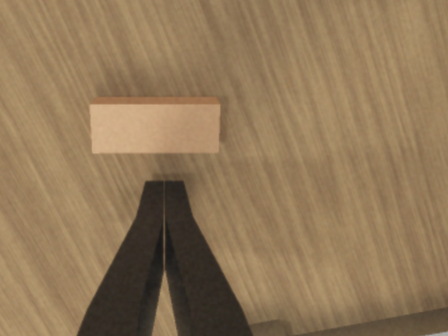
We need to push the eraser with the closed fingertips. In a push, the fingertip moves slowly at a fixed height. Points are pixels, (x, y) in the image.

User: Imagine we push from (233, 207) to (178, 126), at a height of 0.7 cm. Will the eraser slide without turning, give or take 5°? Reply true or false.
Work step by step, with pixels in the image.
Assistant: In the image, it goes mostly up.
The center of mass is at (155, 124).
The push's line passes right of the center of mass.
Pushing up, right of the center of mass, turns it counterclockwise.
Answer: false
